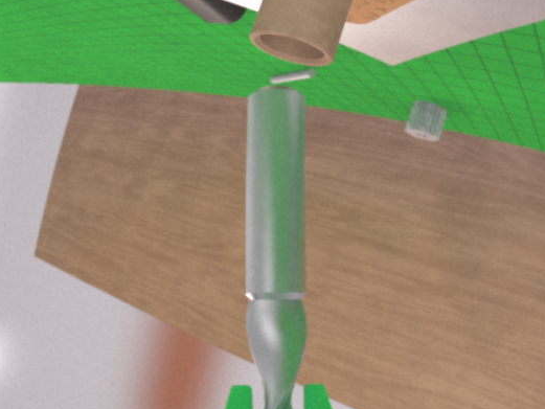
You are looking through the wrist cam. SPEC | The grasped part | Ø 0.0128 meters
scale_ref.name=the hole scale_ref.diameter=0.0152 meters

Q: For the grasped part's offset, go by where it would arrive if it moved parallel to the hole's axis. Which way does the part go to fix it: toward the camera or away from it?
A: Toward the camera, 1.7 mm.
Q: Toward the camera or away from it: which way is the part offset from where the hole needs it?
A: Away
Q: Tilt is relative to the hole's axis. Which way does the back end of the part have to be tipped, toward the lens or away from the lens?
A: Away from the lens
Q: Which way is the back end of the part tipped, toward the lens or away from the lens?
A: Toward the lens
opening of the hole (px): [290, 49]
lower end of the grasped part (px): [276, 94]
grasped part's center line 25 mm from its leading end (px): [275, 201]
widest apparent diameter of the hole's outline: 67 px
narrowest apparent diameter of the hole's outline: 20 px
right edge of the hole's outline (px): [322, 59]
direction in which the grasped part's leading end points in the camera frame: [-0.02, -1.00, 0.03]
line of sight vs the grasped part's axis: 66°
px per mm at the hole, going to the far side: 1.3
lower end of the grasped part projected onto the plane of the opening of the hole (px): [290, 52]
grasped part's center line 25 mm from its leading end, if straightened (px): [244, 200]
